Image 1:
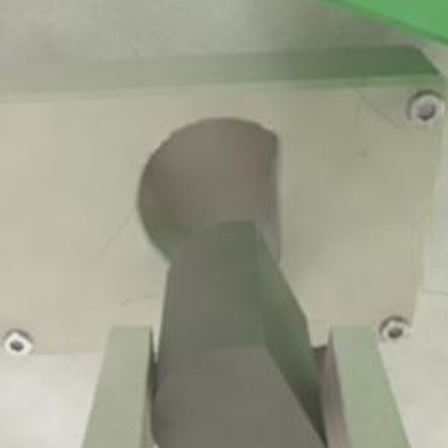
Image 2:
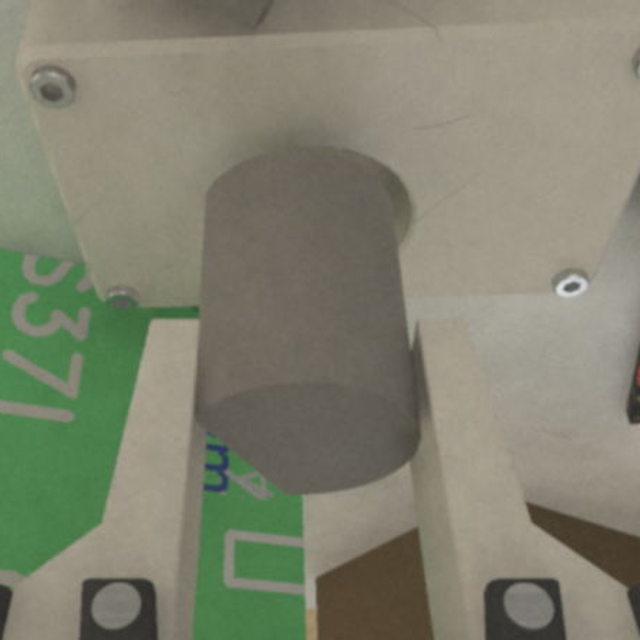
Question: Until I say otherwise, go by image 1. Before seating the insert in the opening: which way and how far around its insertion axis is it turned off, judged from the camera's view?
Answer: counterclockwise 25°
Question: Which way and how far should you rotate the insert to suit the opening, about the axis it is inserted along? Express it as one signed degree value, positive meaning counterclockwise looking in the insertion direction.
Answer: -25°
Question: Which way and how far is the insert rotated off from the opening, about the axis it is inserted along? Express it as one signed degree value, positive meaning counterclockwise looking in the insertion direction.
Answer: +25°
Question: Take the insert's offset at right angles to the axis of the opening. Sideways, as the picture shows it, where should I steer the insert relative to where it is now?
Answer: Further left
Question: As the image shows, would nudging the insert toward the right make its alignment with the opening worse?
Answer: Yes
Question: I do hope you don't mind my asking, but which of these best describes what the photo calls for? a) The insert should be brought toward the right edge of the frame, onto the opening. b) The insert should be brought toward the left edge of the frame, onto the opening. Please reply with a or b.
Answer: b
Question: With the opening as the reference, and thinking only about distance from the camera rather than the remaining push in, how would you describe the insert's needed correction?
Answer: Closer to the camera
